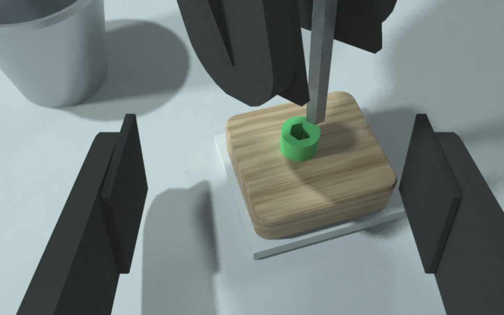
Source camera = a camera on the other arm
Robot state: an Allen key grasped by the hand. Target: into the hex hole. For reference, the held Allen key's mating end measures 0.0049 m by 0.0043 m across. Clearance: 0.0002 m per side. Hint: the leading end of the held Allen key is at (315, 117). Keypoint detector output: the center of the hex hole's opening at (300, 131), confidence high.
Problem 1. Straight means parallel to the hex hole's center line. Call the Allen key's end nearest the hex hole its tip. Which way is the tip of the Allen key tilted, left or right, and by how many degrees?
Right, 3 degrees
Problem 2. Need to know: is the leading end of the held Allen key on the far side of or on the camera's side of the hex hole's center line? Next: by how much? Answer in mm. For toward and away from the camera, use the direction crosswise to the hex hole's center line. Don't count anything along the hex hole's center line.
Far side, 2 mm
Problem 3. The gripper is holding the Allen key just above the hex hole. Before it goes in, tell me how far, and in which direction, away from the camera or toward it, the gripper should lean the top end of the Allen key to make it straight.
2 degrees, away from the camera
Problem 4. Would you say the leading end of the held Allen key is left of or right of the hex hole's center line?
Right
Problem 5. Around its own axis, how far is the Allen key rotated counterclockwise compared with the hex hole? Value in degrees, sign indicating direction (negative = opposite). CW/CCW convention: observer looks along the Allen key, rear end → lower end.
8
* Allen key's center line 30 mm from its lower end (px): (323, 18)
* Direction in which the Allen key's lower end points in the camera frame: [0.05, 0.55, 0.83]
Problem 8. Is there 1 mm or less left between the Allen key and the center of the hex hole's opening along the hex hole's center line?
No
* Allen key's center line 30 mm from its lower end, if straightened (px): (332, 16)
